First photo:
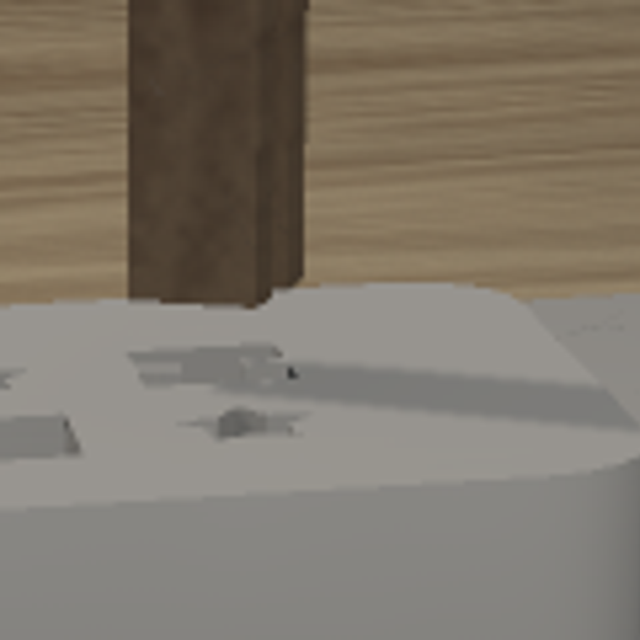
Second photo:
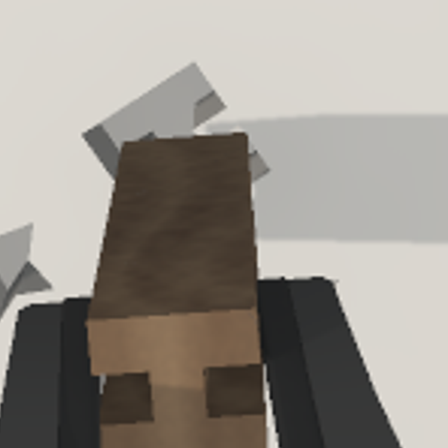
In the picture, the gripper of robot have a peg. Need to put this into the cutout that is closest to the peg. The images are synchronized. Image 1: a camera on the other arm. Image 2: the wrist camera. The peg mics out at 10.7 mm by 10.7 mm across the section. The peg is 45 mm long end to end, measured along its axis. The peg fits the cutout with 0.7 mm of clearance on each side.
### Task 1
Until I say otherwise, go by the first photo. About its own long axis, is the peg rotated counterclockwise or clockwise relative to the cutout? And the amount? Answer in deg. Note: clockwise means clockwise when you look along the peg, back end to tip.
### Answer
Clockwise, 29 degrees
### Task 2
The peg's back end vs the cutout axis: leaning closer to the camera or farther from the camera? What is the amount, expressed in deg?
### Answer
Farther, 1 degree
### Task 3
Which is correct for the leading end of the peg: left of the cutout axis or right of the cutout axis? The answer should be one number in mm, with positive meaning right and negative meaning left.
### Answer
0
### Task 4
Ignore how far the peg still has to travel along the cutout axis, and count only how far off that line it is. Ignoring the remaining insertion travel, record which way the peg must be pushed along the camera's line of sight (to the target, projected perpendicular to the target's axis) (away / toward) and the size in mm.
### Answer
Away, 2 mm
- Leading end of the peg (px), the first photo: (215, 291)
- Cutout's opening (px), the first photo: (210, 364)
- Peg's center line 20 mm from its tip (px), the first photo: (218, 30)
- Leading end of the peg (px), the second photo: (190, 196)
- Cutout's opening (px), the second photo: (176, 152)
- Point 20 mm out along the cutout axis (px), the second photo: (168, 222)
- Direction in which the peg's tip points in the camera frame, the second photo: [0.03, -0.16, 0.99]
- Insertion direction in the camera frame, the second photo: [0.03, -0.18, 0.98]
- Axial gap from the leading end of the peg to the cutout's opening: 6 mm
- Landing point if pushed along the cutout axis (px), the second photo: (191, 174)
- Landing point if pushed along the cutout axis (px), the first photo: (215, 371)
